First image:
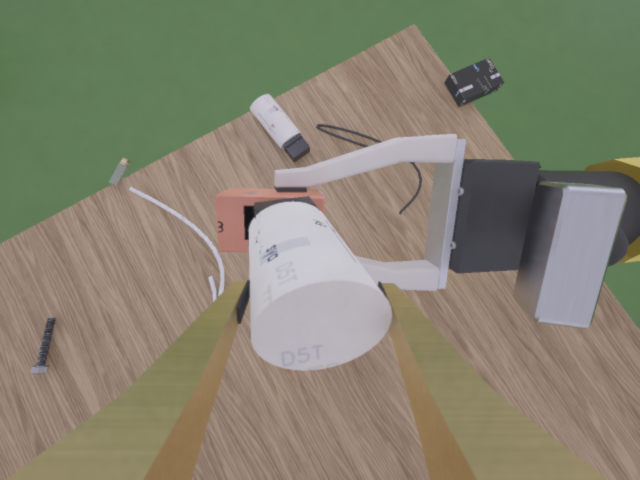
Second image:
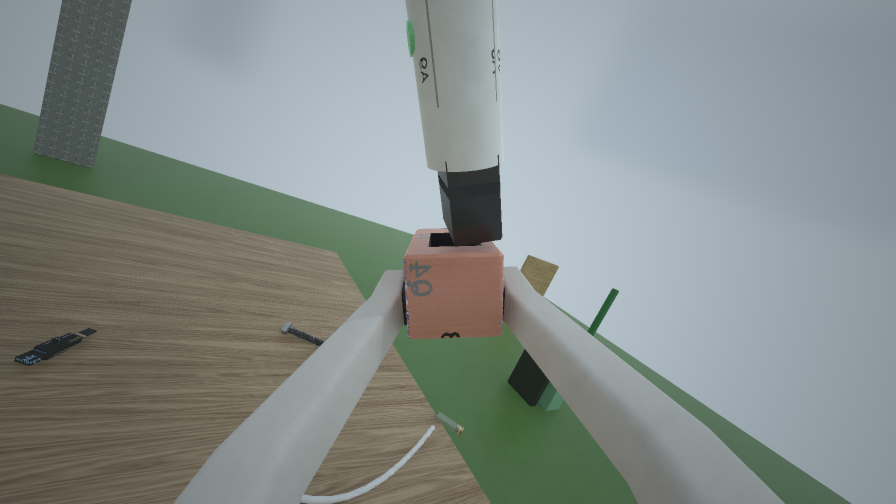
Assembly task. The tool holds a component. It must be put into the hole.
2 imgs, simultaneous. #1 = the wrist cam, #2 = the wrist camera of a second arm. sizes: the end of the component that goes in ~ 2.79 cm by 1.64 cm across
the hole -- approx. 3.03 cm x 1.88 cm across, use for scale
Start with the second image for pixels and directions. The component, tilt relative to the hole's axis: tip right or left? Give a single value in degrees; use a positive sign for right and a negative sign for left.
+4

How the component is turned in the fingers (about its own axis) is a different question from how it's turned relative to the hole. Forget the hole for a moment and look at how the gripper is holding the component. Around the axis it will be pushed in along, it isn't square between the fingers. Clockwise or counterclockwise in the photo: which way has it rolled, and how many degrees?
counterclockwise, 5 degrees

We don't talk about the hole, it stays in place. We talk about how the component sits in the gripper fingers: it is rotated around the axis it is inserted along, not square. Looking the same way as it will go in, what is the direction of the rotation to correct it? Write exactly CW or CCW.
CW

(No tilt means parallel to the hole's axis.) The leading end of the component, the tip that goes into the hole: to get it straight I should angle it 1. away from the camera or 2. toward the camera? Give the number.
2

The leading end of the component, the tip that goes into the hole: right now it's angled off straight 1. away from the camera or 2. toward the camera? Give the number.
1

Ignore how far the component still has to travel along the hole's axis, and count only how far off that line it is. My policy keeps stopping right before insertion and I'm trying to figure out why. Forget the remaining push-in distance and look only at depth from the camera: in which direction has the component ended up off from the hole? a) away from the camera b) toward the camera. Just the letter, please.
b

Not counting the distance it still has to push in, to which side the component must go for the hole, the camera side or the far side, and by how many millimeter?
To the far side, 5.6 mm.

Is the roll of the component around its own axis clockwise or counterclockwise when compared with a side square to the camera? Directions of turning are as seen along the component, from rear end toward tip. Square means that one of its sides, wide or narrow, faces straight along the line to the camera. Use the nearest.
counterclockwise

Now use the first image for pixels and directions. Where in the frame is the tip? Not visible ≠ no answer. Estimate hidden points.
(283, 213)

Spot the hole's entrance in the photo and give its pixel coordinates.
(272, 223)

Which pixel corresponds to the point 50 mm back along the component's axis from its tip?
(296, 251)

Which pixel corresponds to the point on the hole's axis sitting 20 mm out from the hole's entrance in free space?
(267, 232)

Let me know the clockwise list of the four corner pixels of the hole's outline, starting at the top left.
(243, 205), (301, 206), (300, 241), (244, 239)

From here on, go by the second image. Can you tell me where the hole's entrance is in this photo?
(453, 238)

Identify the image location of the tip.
(470, 230)

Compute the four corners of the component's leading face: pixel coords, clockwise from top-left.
(444, 222), (482, 217), (500, 239), (455, 246)

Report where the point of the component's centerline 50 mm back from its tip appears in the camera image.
(457, 79)

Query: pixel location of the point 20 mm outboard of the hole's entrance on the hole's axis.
(452, 186)

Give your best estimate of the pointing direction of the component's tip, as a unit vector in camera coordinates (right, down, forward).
[0.11, 0.91, 0.40]

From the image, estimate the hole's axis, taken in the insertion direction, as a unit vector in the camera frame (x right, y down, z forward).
[0.02, 0.98, 0.22]

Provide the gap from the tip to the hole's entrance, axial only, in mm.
4.0 mm

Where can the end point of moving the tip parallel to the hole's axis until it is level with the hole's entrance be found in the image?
(470, 241)

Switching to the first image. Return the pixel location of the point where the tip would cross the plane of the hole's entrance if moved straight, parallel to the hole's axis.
(283, 212)

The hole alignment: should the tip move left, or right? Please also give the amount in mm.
left, 6.2 mm

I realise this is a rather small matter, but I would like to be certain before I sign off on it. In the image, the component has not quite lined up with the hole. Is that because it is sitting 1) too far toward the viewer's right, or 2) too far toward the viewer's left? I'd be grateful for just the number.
1

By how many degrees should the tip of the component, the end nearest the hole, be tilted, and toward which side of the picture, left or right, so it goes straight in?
11° to the right
